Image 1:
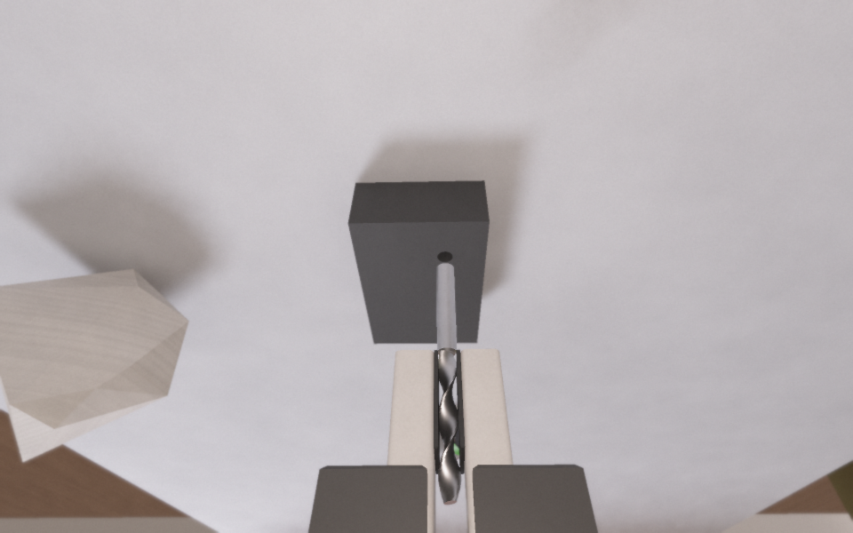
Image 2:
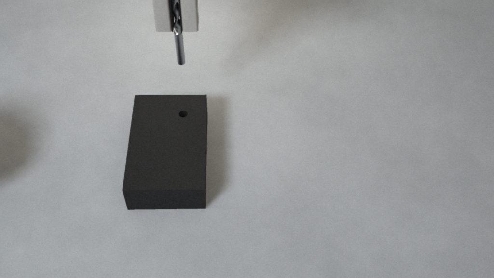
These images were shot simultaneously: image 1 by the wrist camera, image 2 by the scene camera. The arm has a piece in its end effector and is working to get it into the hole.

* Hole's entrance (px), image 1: [445, 256]
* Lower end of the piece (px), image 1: [445, 267]
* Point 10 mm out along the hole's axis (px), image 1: [445, 279]
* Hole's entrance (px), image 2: [183, 114]
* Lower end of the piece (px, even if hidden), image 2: [181, 62]
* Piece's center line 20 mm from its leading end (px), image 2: [178, 38]
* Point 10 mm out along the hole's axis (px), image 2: [182, 102]
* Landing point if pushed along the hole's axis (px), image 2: [184, 89]
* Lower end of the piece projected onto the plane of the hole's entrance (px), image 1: [443, 210]

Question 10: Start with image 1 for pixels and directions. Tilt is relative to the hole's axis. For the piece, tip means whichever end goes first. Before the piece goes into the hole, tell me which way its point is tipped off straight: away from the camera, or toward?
Toward

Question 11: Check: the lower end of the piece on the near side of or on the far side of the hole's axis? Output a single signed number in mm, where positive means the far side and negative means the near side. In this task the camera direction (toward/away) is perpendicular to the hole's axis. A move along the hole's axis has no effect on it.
-20.4

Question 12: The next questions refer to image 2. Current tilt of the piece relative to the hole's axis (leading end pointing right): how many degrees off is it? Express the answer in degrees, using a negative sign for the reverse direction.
0
